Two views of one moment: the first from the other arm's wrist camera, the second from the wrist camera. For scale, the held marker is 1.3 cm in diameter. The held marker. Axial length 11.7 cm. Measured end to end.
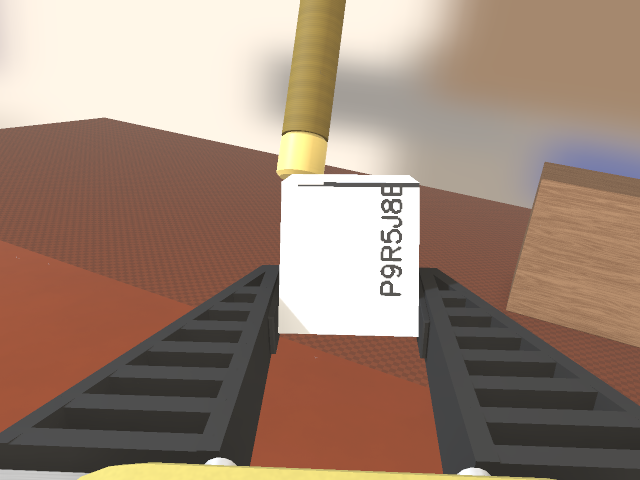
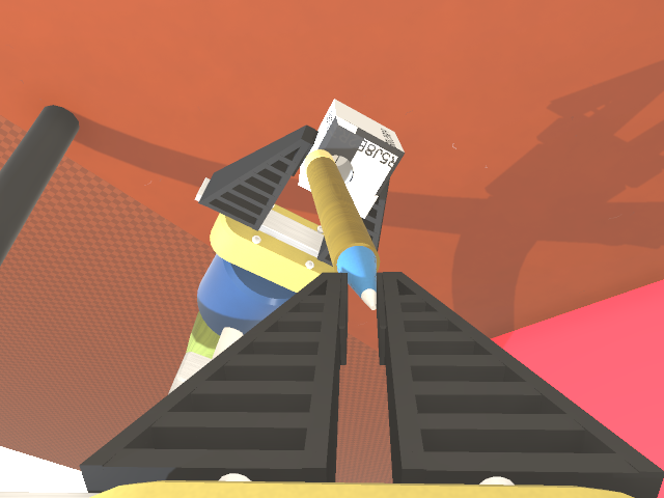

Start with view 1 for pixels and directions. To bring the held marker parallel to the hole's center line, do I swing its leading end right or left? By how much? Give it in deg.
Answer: 6° right

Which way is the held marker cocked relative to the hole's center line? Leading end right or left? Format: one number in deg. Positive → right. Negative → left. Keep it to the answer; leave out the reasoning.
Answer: -6

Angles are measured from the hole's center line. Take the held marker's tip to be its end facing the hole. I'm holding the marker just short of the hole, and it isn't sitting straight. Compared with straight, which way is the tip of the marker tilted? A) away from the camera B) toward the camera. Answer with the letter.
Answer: B

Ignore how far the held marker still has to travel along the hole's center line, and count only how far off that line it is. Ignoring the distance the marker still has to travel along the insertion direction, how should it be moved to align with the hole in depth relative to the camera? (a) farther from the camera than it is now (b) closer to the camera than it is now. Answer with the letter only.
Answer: b

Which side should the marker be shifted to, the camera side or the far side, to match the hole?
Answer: The camera side, 0.9 mm.
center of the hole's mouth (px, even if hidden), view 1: (329, 182)
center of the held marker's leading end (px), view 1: (299, 179)
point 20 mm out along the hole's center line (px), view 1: (331, 110)
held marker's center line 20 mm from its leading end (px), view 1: (308, 109)
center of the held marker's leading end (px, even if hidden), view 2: (318, 163)
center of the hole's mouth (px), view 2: (335, 172)
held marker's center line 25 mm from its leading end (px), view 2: (326, 182)
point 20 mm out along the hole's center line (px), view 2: (336, 188)
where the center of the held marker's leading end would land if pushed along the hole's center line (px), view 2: (318, 163)
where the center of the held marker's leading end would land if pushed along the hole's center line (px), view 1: (299, 181)
